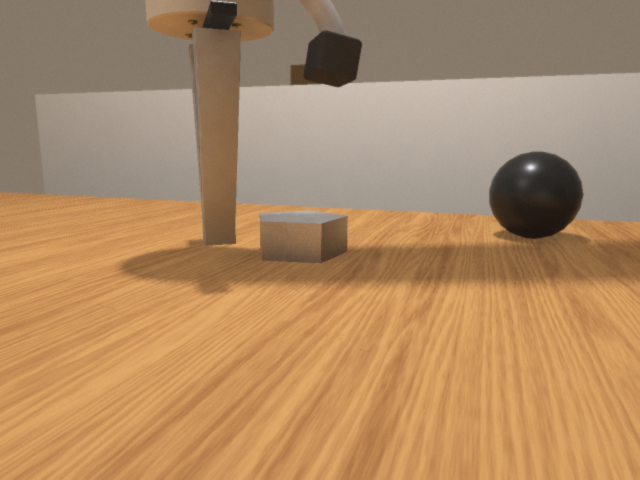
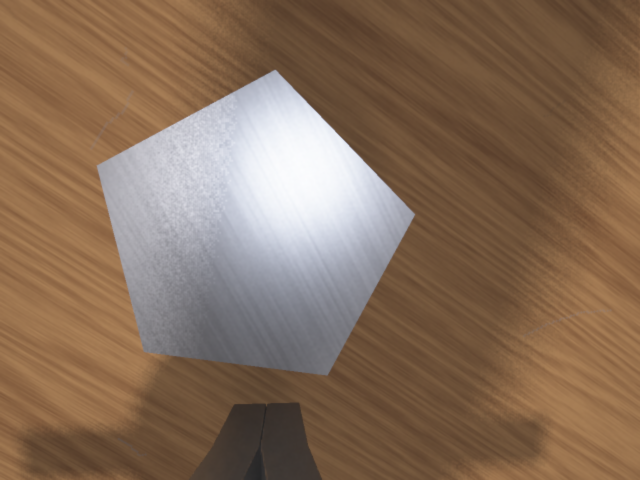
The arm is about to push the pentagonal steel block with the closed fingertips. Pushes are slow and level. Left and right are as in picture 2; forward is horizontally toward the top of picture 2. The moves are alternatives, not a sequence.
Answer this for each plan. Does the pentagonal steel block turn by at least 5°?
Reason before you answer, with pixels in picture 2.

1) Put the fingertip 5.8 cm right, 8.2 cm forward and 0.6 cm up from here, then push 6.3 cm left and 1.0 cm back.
Center of mass: (259, 231)
Path: (543, 84) to (231, 135)
Looking along the push, its line passes 2.1 cm right of the center of mass.
Pushing on the right turns it counterclockwise.
Answer: Yes

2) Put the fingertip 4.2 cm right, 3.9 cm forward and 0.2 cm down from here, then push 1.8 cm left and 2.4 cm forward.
Center of mass: (259, 231)
Path: (444, 279) to (373, 178)
Looking along the push, its line passes 2.7 cm right of the center of mass.
Pushing on the right turns it counterclockwise.
Answer: Yes

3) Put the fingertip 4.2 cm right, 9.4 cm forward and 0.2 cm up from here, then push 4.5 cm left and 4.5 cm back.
Center of mass: (259, 231)
Path: (464, 21) to (250, 240)
The line of the push goes through the center of mass.
That leaves almost no lever to turn it.
Answer: No
